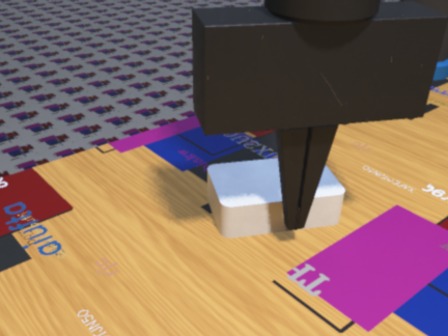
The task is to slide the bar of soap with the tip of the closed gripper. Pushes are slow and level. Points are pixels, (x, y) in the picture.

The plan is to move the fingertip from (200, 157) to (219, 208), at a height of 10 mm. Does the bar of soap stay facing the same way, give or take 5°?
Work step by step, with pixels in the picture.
In the picture, it goes mostly down.
The center of mass is at (272, 193).
The push's line passes left of the center of mass.
Pushing down, left of the center of mass, turns it counterclockwise.
Answer: No.
